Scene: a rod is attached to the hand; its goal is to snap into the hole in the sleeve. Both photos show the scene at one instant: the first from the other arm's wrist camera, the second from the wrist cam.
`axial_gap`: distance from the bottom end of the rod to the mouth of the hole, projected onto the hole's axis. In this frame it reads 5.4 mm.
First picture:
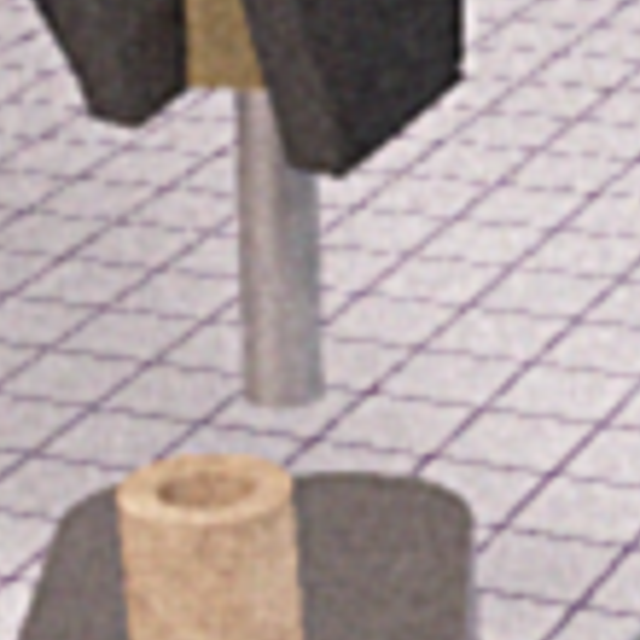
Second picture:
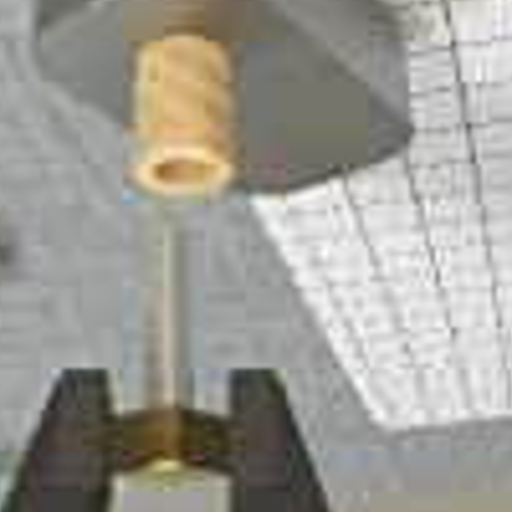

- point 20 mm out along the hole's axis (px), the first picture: (183, 228)
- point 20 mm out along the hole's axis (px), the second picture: (181, 318)
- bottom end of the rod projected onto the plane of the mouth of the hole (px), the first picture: (288, 463)
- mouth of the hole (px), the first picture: (204, 487)
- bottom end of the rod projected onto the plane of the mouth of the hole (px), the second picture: (168, 197)
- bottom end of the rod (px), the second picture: (167, 233)
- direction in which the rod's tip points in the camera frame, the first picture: [0.04, 0.98, 0.19]
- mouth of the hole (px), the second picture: (183, 172)
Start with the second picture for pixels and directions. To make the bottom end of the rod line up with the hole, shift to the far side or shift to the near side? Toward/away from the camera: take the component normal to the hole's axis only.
near side
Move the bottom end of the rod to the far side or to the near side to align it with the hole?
near side
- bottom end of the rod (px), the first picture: (283, 395)
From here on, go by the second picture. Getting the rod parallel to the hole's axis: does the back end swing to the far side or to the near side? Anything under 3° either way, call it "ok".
near side
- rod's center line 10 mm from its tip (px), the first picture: (280, 264)
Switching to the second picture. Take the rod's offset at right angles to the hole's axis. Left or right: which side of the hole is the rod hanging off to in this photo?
left
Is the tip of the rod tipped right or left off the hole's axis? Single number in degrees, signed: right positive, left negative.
-1
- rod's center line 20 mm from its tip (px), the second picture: (169, 382)
